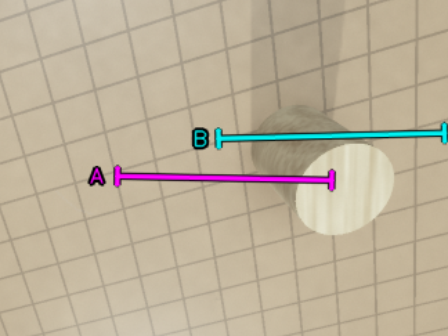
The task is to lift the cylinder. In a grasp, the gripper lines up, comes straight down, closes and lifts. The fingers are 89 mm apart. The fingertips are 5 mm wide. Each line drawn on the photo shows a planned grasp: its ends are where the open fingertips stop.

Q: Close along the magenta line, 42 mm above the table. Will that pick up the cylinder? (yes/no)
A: no
